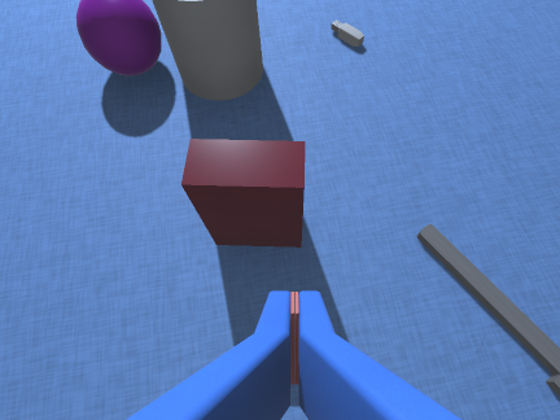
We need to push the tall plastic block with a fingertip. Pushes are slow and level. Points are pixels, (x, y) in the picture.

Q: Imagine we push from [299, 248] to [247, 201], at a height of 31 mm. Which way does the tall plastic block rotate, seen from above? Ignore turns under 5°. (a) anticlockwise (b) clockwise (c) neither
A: a
